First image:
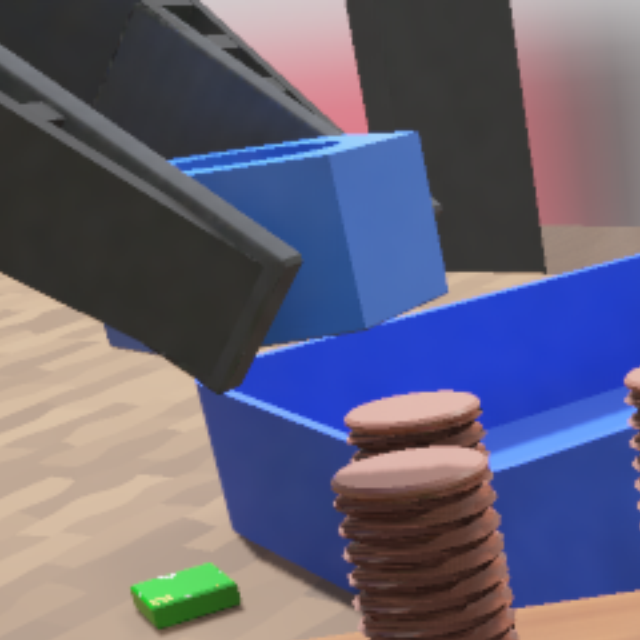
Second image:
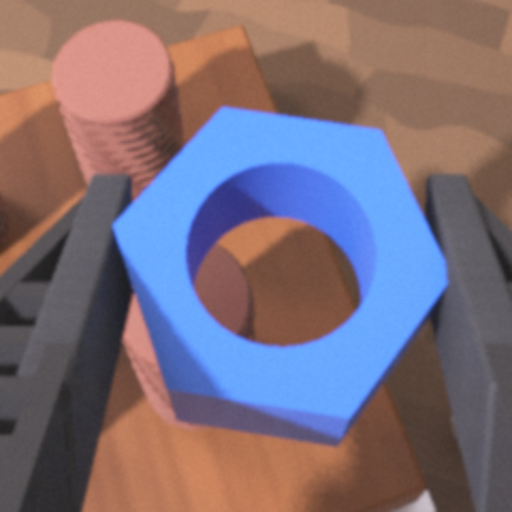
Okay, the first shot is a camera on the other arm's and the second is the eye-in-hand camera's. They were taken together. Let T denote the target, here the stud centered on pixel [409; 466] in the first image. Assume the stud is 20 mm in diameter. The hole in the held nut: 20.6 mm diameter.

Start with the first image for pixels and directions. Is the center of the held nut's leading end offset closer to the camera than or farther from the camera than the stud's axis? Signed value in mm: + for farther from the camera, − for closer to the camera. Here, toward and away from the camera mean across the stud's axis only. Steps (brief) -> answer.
The first image: leading end at (281, 320), stud at (409, 466)
The second image: leading end at (277, 297), stud at (184, 299)
Let g be the gap along the axis, d the offset away from the first image's camera, and s the offset to the right in the first image
s ≈ -11.0 mm
In the first image it looks 17.5 mm out along the axis: 0.97 g + 0.23 d + 0.01 s = 17.5
In the second image it looks 11.1 mm across the axis (right is positive): -0.98 d - 0.17 s = 11.1
Solving: g = 20.4 mm, d = -9.4 mm
Answer: -9.4

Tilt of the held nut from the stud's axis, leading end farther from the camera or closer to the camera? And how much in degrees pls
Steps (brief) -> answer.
If it were straight, the held nut would be seen about 82° from end-on
It's seen about 82° from end-on
Its back end leans 82 - 82 = 0°
Answer: 0°

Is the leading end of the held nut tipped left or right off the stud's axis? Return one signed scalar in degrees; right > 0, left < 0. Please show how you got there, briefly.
Leading end at (281, 320)
10 mm back along its center line: (259, 226)
If it were straight, that would be at (261, 225)
The difference has a component of 2.6 px left
At about 9.56 px/mm, that's 2.6 / 9.56 = 0.3 mm
Its back end leans asin(0.3 / 10) = 2° that way, so its leading end points right
Answer: 2

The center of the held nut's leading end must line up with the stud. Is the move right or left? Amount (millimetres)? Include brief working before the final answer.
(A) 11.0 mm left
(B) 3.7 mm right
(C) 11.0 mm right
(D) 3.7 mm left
Leading end at (281, 320), stud at (409, 466)
Gap along the axis ≈ 20.3 mm
Pushed straight on, it lands at (319, 500)
Its miss has a component of 94.6 px left
Scale that way ≈ 8.58 px/mm
Offset = 94.6 / 8.58 = 11.0 mm
Answer: C
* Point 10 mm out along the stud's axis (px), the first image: (394, 384)
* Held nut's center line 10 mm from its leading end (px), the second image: (279, 271)
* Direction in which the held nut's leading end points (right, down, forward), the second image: [-0.03, 0.52, 0.86]
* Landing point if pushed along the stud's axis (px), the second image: (275, 343)
